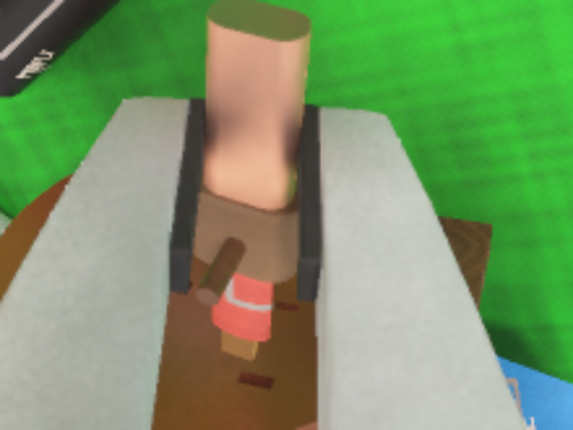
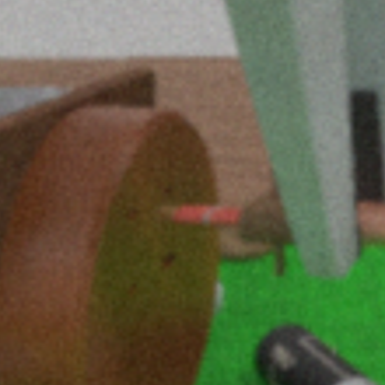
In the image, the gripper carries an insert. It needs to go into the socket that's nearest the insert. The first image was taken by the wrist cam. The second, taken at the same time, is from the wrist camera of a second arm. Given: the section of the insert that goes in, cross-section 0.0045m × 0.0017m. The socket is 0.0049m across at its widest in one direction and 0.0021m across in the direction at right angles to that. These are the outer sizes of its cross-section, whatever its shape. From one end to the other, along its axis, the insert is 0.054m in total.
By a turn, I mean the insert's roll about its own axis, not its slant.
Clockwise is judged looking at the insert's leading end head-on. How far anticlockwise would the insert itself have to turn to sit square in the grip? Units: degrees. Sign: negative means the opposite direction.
-19.0

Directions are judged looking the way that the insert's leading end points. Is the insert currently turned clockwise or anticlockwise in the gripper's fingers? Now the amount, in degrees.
Clockwise, 19.0°

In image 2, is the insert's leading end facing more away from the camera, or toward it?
Away

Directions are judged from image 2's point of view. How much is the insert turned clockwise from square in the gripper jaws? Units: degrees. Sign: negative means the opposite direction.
19.0

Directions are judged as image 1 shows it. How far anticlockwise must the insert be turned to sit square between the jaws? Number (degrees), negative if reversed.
19.0
